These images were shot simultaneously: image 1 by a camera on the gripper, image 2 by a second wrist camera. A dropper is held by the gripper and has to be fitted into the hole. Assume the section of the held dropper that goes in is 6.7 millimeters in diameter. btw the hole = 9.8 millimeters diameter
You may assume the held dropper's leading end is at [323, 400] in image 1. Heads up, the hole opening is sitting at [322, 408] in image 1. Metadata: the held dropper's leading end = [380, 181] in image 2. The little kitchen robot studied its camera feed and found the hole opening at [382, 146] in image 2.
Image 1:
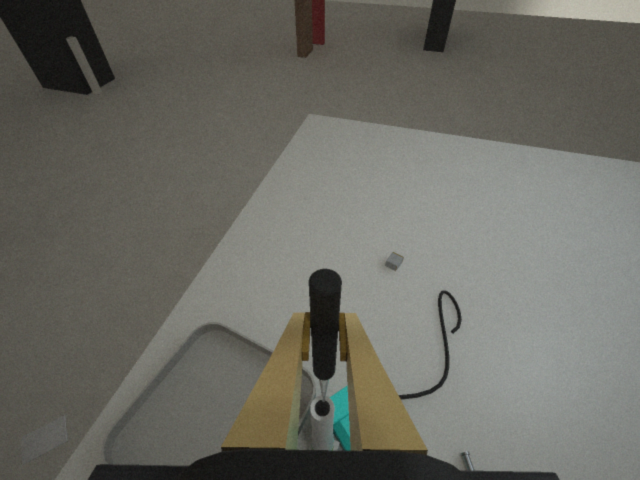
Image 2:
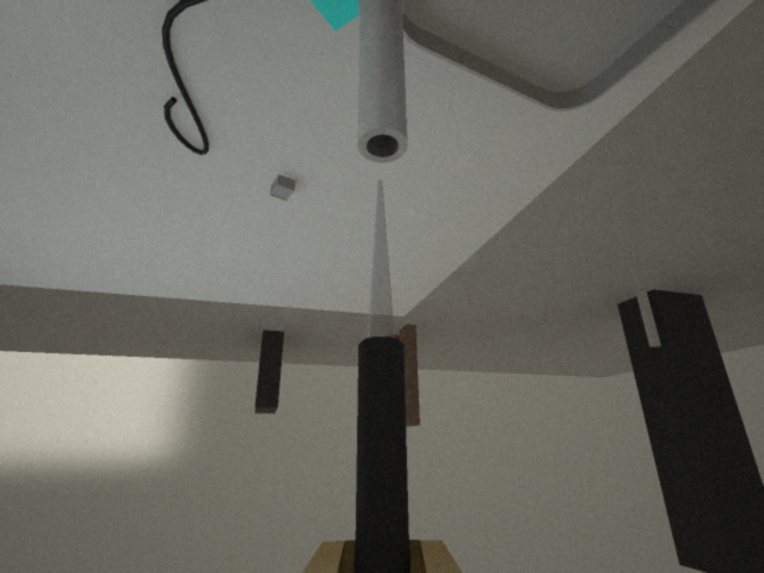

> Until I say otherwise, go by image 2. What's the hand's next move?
It's lined up and straight, so slide it straight in.
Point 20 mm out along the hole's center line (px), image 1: [322, 397]
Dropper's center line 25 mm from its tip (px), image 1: [323, 385]
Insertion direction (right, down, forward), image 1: [0.01, 0.68, 0.74]
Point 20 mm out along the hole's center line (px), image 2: [383, 203]
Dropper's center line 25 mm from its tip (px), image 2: [380, 260]
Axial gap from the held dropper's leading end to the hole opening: 12 mm
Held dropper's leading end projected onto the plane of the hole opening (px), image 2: [379, 147]
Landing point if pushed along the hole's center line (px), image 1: [323, 407]
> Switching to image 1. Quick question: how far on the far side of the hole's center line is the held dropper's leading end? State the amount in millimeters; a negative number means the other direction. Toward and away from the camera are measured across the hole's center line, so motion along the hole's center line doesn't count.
0
